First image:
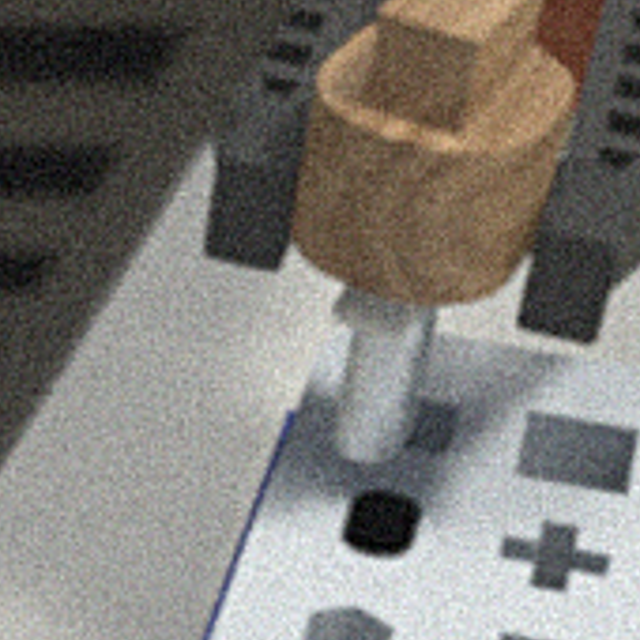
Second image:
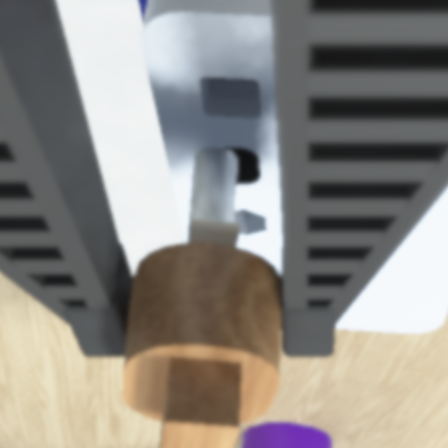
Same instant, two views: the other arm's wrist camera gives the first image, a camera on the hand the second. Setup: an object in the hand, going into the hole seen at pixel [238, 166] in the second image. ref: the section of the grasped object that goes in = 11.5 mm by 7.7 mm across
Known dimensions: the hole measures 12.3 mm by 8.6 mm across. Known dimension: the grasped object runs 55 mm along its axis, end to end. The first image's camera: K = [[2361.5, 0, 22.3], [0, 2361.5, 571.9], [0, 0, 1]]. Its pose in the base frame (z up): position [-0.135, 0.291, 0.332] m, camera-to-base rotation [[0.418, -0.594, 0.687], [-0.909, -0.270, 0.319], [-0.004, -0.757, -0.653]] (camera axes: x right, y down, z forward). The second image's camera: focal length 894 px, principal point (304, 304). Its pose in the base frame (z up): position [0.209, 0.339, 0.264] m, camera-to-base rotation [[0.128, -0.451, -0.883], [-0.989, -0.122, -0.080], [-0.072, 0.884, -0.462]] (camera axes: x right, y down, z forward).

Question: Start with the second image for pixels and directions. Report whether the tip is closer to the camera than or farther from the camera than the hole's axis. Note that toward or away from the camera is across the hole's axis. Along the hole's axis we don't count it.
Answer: closer
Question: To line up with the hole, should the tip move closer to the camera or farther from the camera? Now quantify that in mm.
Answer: farther, 7.2 mm
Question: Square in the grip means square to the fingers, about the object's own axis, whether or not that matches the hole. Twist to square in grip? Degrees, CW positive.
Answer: -11.1°
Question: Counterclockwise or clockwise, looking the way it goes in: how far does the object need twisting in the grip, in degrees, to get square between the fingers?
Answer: counterclockwise, 11.1 degrees
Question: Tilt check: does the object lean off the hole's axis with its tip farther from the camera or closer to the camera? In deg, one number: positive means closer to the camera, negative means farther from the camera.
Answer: -3.9
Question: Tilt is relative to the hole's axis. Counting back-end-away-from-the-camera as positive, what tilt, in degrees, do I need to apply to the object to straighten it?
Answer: 3.9 degrees
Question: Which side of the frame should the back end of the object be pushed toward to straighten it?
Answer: Left
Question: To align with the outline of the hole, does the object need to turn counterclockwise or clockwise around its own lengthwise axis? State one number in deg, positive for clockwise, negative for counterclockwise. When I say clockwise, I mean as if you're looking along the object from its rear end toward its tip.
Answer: -11.1
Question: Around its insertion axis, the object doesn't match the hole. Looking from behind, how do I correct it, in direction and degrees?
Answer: Counter-clockwise by 11.1°
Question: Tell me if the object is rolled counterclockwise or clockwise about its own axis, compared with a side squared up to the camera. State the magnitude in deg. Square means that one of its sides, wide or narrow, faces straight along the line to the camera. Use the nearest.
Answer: clockwise, 3.8°
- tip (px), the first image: (371, 435)
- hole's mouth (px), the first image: (381, 523)
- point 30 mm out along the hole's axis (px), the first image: (408, 302)
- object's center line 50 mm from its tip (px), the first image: (457, 32)
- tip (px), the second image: (214, 167)
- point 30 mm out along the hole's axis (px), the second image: (220, 305)
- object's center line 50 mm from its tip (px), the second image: (197, 423)
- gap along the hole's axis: 6.1 mm
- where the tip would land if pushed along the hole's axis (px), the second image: (218, 140)
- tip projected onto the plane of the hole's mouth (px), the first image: (366, 477)
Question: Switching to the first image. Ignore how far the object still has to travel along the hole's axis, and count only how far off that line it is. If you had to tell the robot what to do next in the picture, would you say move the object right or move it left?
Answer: I'd say move it right.
